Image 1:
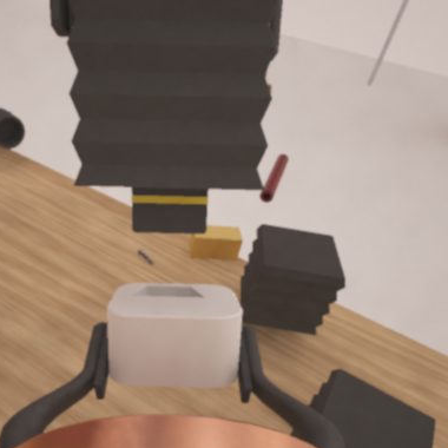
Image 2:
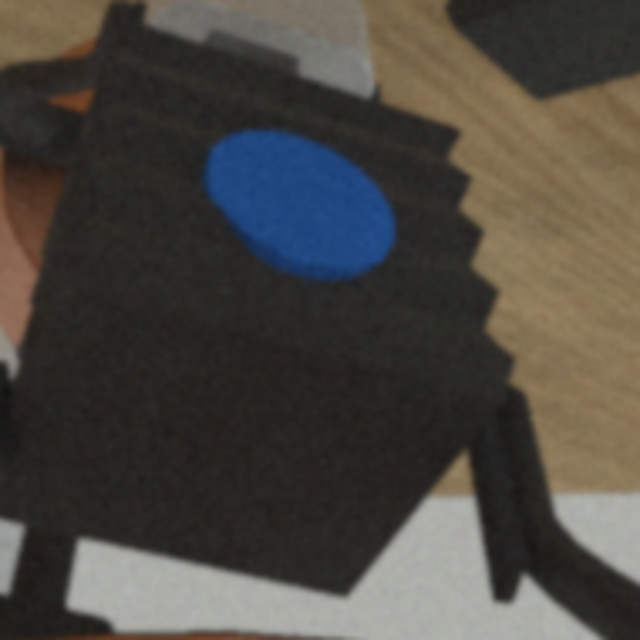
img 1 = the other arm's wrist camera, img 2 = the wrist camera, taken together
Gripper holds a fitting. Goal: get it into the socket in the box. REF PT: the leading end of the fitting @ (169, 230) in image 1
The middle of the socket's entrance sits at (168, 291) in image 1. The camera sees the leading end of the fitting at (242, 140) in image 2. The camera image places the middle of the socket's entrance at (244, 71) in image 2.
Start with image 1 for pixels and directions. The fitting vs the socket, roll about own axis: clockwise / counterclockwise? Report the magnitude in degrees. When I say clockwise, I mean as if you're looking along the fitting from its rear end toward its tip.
0°
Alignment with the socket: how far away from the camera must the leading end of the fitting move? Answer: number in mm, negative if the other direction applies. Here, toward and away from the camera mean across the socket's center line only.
0
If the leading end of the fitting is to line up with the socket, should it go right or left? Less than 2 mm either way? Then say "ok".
ok
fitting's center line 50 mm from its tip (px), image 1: (173, 45)
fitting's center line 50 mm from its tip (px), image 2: (233, 396)
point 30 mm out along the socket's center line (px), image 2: (241, 184)
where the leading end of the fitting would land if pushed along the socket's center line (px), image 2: (244, 71)
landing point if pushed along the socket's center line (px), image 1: (168, 291)
